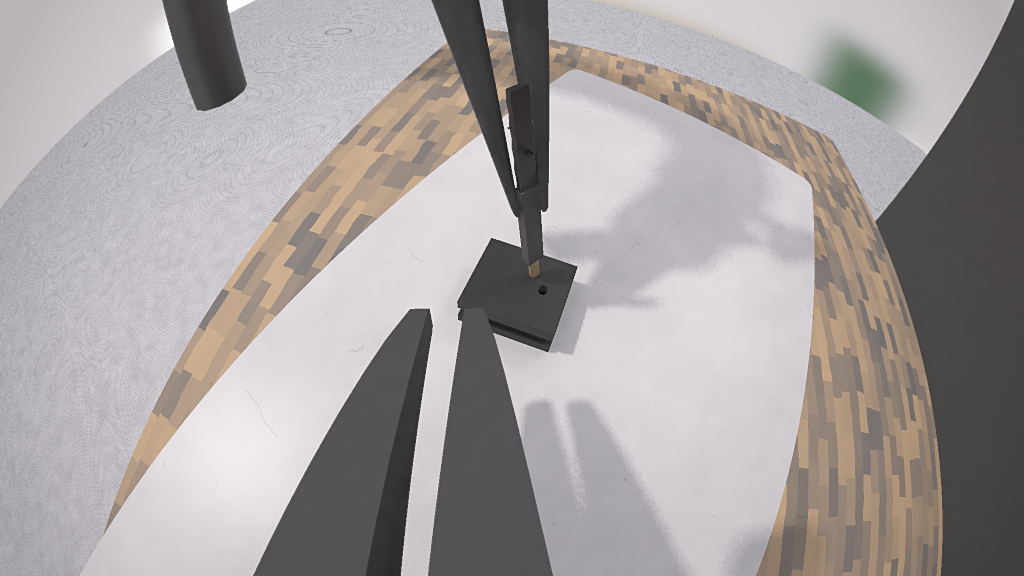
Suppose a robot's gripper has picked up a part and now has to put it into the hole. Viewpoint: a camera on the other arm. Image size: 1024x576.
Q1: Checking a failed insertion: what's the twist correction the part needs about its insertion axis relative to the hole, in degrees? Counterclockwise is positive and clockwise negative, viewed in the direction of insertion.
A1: 33°

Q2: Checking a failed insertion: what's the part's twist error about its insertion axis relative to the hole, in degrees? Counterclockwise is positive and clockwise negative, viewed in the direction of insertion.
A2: -33°

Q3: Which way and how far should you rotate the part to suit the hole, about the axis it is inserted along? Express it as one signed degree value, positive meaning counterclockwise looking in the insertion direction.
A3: +33°

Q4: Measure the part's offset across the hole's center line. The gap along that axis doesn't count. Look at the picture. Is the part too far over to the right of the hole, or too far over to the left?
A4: left

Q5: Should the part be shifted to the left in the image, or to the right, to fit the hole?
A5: It should be shifted to the right.

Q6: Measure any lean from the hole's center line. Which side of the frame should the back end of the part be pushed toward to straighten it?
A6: Right

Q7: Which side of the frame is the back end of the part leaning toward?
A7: Left

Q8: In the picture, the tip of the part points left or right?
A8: right

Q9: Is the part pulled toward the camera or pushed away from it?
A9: pushed

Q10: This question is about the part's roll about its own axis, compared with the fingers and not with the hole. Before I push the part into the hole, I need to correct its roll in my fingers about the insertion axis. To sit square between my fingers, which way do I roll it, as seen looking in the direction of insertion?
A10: Clockwise

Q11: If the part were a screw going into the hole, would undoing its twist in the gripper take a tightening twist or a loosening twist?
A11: It would take a tightening twist of 25 degrees.

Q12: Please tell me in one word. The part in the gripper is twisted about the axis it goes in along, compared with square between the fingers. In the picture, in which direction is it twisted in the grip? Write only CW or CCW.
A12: CCW
